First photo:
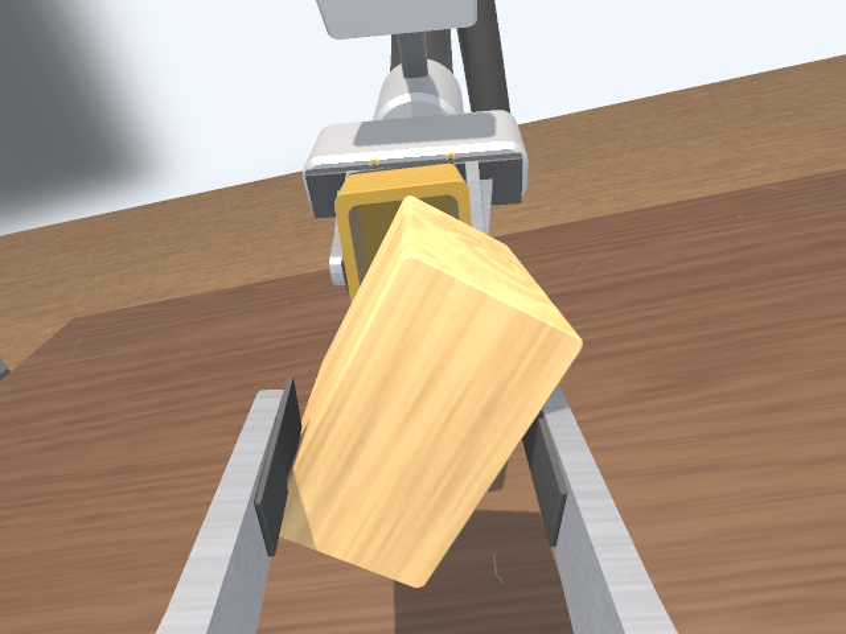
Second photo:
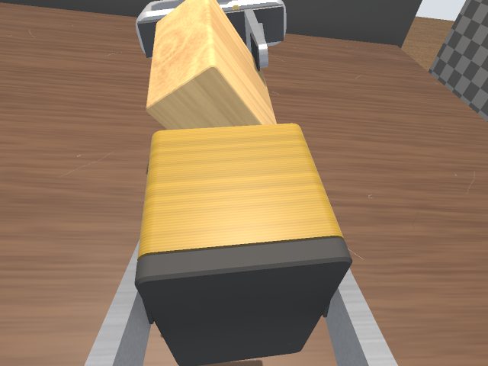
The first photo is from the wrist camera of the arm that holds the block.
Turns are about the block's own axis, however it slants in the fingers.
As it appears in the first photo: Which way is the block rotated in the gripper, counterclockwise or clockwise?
clockwise

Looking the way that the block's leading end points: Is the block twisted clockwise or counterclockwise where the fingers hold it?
clockwise

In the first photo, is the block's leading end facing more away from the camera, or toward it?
away
